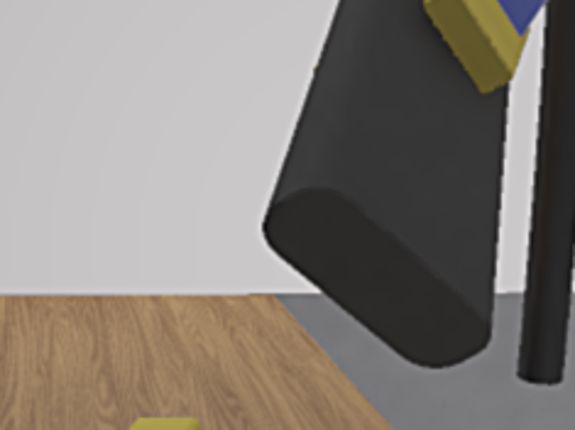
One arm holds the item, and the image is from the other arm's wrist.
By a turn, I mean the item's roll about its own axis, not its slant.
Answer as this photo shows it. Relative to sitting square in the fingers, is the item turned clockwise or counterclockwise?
counterclockwise
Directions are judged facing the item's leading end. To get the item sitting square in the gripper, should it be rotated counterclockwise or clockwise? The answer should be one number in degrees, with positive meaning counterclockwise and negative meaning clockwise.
-6
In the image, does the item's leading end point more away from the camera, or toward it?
toward
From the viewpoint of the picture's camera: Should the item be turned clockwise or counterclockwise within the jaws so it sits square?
clockwise
